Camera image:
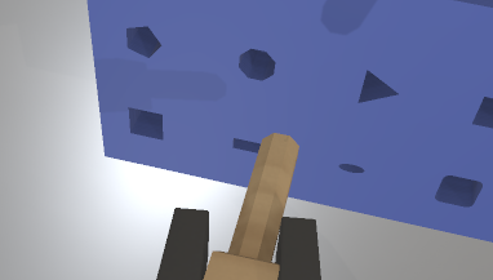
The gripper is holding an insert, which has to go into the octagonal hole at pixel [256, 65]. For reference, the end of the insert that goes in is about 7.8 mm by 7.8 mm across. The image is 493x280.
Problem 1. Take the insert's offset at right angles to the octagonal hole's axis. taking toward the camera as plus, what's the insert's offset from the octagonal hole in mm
-3.5 mm
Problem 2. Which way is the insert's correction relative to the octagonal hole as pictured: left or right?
Left
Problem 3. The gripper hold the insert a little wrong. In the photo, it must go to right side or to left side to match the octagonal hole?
Left side
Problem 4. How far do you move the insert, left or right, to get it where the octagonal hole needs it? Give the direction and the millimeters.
10.1 mm left
